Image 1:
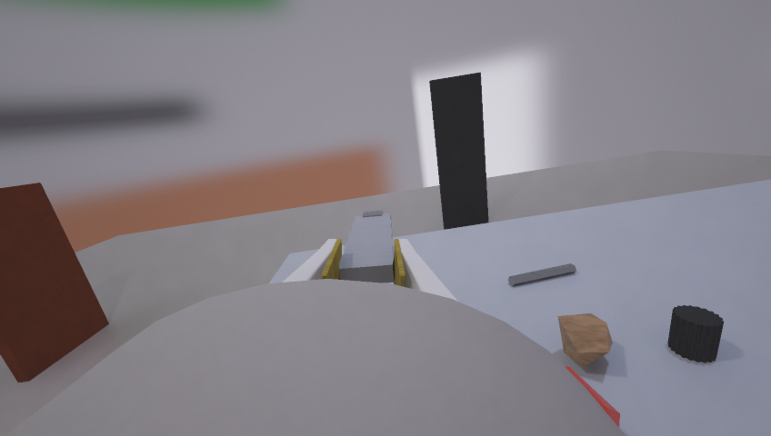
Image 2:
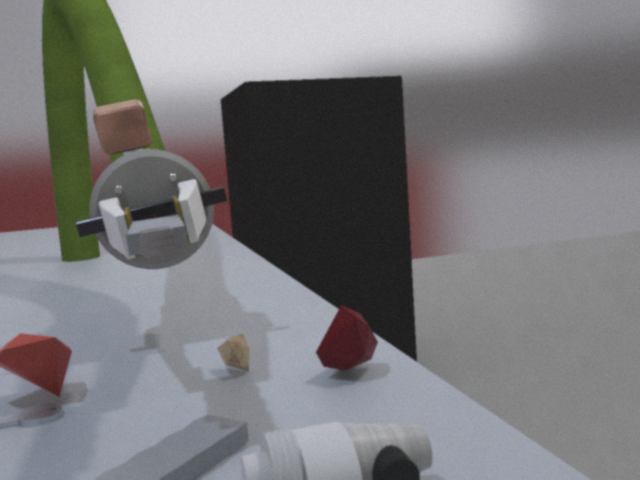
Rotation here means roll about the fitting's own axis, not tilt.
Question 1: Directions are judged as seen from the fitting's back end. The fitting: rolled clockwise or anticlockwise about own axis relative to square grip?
anticlockwise
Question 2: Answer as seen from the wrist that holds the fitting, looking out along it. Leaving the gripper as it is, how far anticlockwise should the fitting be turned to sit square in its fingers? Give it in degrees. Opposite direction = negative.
-5
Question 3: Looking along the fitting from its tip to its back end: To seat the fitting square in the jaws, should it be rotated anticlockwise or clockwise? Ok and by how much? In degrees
anticlockwise, 5 degrees
